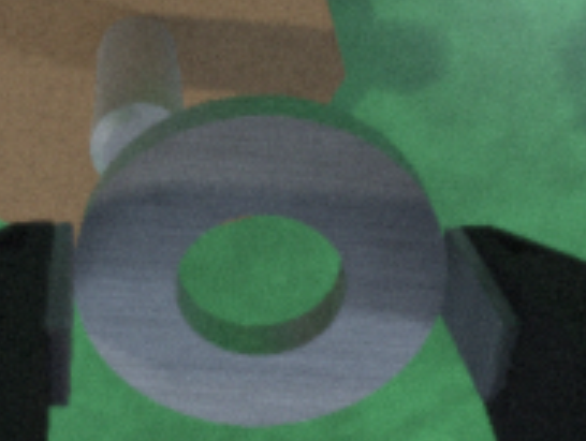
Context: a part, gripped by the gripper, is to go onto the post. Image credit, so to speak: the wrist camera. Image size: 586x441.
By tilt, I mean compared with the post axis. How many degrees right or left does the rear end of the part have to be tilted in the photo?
5° right.

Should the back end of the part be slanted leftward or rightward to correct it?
It should be slanted rightward.

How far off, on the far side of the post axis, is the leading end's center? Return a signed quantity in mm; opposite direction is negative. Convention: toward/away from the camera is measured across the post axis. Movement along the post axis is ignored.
-4

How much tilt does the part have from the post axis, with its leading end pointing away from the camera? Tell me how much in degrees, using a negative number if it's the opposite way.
-1

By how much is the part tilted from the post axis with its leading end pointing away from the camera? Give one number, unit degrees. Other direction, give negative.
-1

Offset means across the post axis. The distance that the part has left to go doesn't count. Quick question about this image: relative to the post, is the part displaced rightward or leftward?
It's displaced rightward.

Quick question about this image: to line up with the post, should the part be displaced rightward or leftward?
It should be displaced leftward.

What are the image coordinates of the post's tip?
(140,154)

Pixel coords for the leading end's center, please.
(259,260)

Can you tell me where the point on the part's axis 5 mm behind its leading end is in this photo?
(260,286)

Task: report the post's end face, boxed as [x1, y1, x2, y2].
[103, 120, 177, 187]

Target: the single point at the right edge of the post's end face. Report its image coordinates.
(177,150)

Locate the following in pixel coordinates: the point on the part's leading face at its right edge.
(436,248)

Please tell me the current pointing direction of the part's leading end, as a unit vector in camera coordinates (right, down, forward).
[0.10, -0.59, 0.80]

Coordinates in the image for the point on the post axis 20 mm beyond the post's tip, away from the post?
(142,219)
